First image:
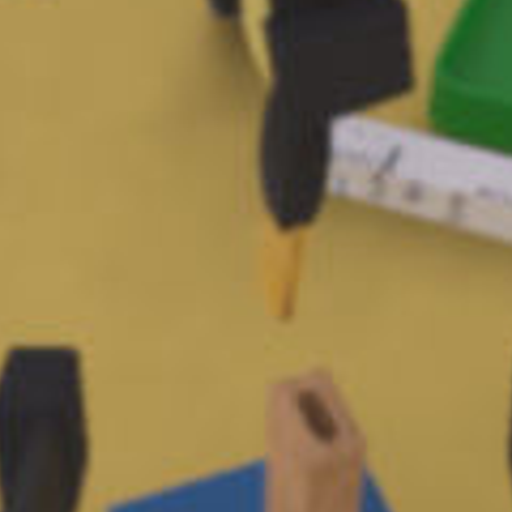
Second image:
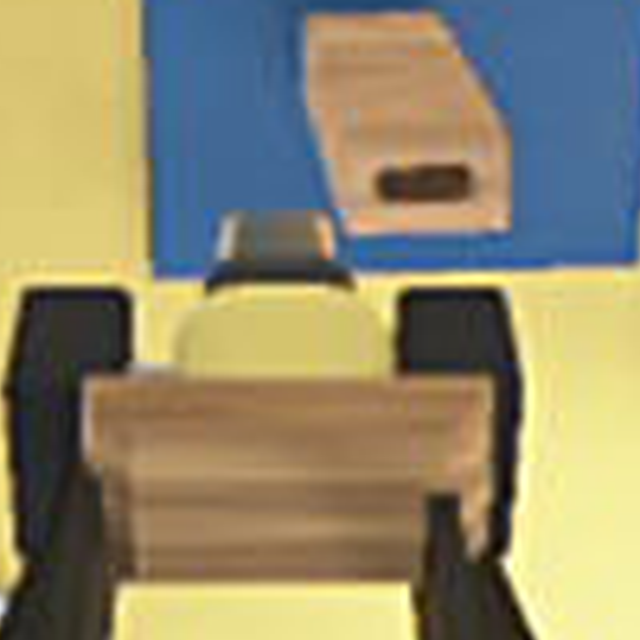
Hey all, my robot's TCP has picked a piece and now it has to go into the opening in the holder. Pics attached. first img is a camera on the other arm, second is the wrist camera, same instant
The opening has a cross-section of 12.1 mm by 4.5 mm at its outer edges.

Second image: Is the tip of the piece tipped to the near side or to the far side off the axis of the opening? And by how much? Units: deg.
7° to the far side

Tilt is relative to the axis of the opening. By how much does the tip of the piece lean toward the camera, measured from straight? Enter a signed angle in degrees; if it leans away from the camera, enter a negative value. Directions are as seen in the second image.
-7°

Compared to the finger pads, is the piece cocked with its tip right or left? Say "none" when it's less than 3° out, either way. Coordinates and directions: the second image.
none

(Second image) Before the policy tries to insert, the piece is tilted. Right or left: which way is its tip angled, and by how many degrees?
Right, 2 degrees

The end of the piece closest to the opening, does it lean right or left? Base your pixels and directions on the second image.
It leans right.

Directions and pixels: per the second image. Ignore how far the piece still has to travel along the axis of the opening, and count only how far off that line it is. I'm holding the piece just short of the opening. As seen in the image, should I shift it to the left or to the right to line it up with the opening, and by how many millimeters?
To the right, 17.7 mm
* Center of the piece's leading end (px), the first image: (276, 300)
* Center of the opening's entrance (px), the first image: (316, 413)
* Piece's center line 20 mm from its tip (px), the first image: (287, 212)
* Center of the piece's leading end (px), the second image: (276, 229)
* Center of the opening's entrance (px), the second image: (426, 185)
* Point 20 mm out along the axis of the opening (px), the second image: (453, 246)
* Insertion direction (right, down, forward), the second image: [-0.07, -0.40, 0.91]
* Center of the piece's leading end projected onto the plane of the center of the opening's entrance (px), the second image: (269, 196)
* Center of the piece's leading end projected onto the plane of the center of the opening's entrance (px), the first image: (275, 341)
